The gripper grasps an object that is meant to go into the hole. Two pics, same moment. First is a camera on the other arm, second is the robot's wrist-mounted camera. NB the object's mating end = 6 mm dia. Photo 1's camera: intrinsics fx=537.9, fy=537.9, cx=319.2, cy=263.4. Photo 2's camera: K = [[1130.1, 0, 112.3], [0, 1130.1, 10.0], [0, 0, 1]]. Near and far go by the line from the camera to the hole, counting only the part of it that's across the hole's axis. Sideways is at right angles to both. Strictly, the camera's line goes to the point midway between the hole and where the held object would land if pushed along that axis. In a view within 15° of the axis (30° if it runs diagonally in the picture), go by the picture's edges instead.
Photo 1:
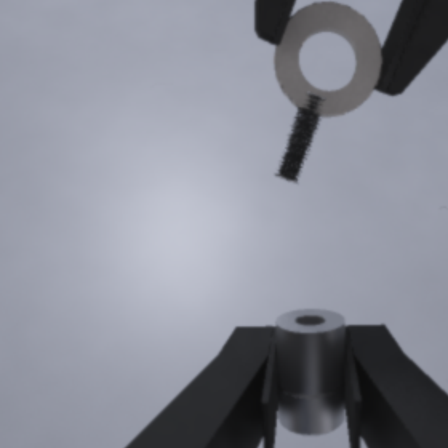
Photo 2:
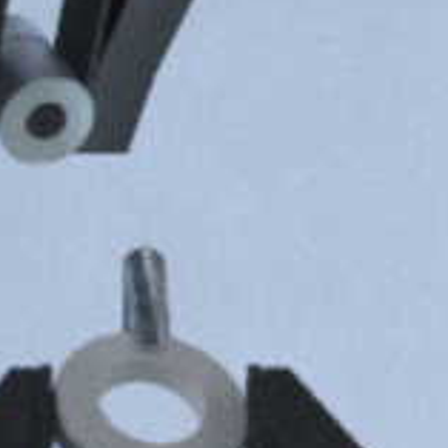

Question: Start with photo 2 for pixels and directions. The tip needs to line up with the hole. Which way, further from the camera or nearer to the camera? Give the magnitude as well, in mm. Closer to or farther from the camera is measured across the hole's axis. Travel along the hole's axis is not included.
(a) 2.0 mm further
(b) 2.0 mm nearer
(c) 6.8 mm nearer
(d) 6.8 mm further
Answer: c
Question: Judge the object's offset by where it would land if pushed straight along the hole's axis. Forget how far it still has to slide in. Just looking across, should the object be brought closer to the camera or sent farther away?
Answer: closer
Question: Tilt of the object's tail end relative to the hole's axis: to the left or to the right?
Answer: Left
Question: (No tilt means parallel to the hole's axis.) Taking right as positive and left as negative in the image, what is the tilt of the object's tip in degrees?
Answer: 19.3°
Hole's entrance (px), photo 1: (310, 320)
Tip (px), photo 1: (286, 180)
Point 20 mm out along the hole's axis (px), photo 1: (309, 230)
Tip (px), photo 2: (143, 263)
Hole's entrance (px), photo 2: (46, 121)
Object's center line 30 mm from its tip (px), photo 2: (150, 437)
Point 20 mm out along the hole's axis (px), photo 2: (92, 192)
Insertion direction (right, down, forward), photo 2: [-0.36, -0.41, 0.84]
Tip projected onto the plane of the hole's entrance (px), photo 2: (69, 148)
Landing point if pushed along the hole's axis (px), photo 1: (289, 313)
